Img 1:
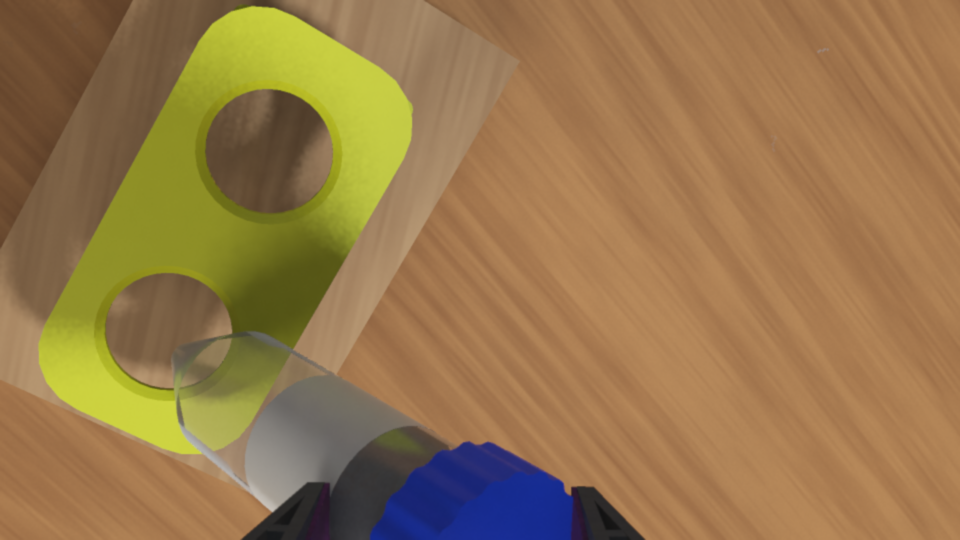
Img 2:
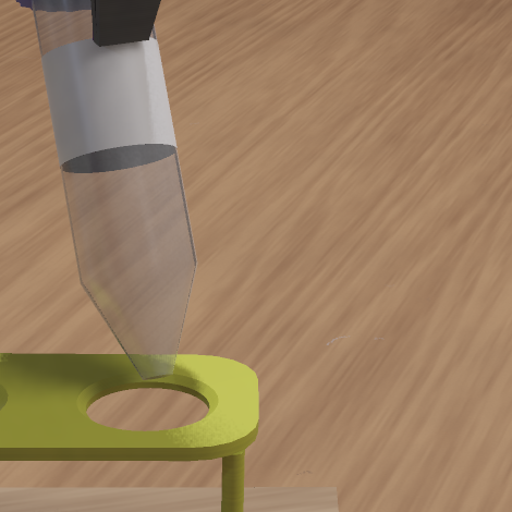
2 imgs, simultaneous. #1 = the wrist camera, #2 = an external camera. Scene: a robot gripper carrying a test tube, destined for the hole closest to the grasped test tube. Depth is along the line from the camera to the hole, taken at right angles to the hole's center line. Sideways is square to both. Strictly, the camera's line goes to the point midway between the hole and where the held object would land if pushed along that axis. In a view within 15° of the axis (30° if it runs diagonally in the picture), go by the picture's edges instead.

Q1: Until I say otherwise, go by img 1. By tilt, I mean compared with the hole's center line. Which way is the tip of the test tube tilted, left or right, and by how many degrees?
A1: Left, 30 degrees

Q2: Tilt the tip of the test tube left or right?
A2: Right

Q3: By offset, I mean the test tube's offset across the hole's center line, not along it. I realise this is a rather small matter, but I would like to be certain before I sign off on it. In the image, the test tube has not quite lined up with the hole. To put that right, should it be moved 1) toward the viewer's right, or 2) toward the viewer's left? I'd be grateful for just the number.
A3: 2

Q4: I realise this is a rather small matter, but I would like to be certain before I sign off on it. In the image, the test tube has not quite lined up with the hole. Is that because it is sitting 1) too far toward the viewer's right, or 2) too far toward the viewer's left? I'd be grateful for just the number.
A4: 1

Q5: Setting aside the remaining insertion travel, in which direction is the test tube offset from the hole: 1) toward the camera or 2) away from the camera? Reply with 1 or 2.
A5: 2
